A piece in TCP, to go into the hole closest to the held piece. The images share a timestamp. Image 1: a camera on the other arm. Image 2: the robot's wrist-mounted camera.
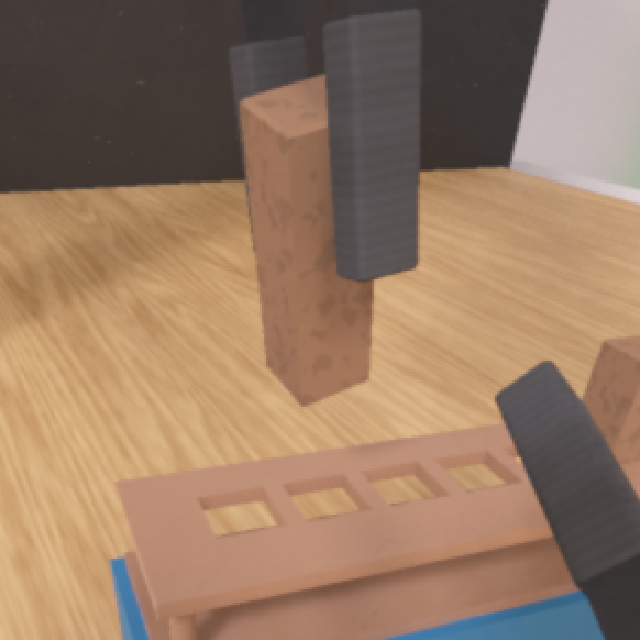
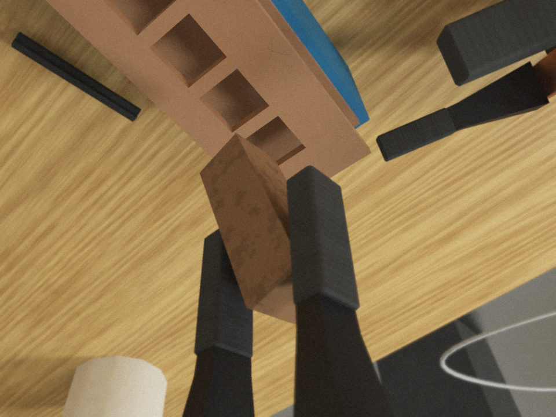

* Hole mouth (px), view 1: (325, 496)
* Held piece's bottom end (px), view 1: (317, 375)
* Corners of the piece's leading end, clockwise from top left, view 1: (271, 368), (329, 345), (364, 381), (303, 407)
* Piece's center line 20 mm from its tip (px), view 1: (314, 275)
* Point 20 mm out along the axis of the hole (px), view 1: (335, 411)
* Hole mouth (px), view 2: (234, 102)
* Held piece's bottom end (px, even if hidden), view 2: (237, 164)
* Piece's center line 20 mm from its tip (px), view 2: (259, 213)
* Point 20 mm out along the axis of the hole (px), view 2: (232, 137)
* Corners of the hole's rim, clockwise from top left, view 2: (198, 98), (237, 68), (269, 105), (231, 132)
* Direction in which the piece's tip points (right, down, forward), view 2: [-0.33, -0.64, 0.70]
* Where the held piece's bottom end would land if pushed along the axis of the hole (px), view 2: (239, 113)
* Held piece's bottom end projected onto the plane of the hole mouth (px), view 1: (306, 495)
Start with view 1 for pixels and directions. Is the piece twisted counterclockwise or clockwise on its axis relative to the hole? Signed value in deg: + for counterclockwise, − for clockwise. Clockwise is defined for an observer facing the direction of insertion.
7
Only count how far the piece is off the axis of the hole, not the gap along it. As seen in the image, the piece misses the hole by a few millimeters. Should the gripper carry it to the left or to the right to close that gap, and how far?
To the right, 4 mm
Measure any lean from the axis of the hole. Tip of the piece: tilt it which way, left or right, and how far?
5° to the left
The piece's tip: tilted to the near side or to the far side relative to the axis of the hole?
Far side
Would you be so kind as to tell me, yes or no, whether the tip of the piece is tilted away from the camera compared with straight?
Yes
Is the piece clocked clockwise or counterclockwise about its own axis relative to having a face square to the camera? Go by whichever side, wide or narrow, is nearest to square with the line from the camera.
Counterclockwise
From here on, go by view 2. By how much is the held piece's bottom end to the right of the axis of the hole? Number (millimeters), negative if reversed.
2
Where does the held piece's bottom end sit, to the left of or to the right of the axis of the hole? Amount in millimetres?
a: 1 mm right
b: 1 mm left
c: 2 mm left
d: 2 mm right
d
